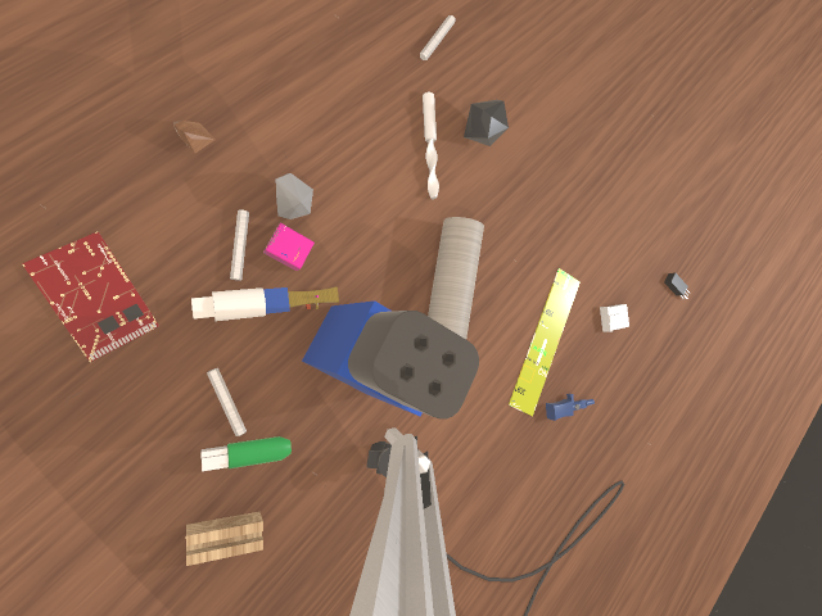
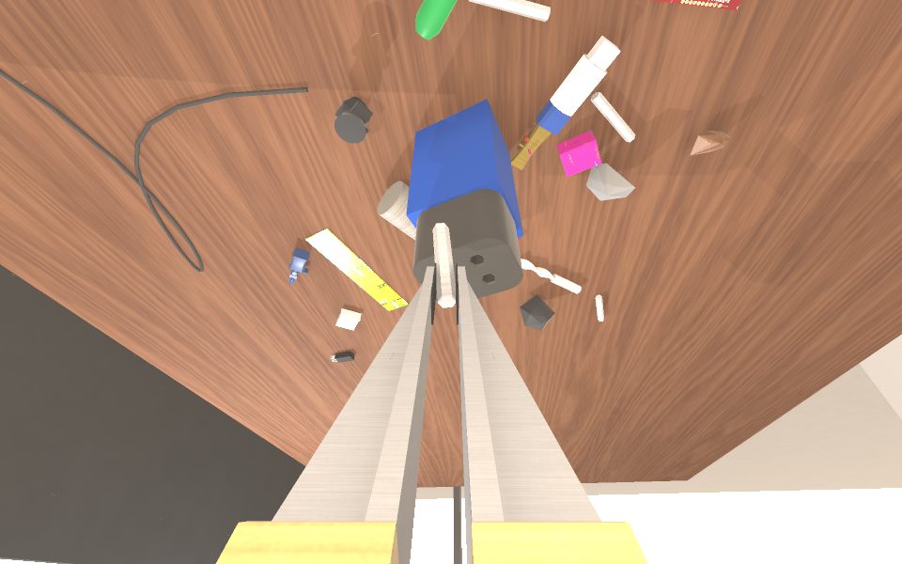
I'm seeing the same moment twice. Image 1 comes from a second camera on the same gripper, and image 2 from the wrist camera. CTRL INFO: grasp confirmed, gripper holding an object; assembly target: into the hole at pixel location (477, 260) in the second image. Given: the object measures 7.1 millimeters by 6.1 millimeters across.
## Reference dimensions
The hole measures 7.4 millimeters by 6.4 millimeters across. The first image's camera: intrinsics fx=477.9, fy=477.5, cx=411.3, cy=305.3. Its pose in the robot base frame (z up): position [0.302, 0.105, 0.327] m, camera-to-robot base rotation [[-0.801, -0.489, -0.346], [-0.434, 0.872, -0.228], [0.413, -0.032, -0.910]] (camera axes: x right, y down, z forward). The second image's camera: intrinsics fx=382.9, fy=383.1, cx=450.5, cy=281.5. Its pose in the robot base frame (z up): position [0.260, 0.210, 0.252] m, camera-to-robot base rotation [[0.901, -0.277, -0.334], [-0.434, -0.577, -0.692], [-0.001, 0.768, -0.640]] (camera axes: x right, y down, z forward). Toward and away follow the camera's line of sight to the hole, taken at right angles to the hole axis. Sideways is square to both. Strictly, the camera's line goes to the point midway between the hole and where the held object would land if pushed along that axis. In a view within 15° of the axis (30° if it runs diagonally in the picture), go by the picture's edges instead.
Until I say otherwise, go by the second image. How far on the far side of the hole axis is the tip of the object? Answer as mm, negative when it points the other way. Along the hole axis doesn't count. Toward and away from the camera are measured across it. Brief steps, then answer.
The second image: tip at (440, 228), hole at (477, 260)
The first image: tip at (392, 434), hole at (407, 372)
Let g be the gap along the axis, d the offset away from the second image's camera, and s the offset to the right in the second image
s ≈ -16.5 mm
In the second image it looks -15.0 mm out along the axis: 0.73 g + 0.68 d + 0.04 s = -15.0
In the first image it looks 28.3 mm across the axis (down is positive): -0.79 d - 0.61 s = 28.3
Solving: g = 1.9 mm, d = -23.1 mm
So: -23.1
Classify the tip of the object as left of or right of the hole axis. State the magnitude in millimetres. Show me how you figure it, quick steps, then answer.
Tip at (440, 228), hole at (477, 260)
Gap along the axis ≈ 1.7 mm
Pushed straight in, it lands at (440, 225)
Its miss has a component of 35.9 px left
Scale that way ≈ 2.17 px/mm
Offset = 35.9 / 2.17 = 16.5 mm
So: left, 16.5 mm
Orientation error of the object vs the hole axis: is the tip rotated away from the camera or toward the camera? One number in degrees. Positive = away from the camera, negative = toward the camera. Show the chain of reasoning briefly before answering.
Tip at (440, 228)
30 mm back along its center line: (444, 274)
If it were straight, that would be at (439, 281)
The difference has a component of 6.4 px toward the camera
At about 1.7 px/mm, that's 6.4 / 1.7 = 3.8 mm
Its back end leans asin(3.8 / 30) = 7° that way, so its tip points away from the camera
So: +7
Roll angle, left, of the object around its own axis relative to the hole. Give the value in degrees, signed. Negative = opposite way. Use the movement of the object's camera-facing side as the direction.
-23
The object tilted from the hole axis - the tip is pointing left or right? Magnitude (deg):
left, 4 deg
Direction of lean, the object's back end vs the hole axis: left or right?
right
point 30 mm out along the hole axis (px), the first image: (437, 380)
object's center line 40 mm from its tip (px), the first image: (417, 461)
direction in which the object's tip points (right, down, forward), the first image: [-0.27, 0.02, 0.96]
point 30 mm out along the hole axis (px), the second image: (480, 311)
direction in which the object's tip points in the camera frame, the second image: [-0.07, -0.68, 0.73]
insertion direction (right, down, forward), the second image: [0.00, -0.77, 0.64]
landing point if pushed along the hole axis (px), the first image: (390, 434)
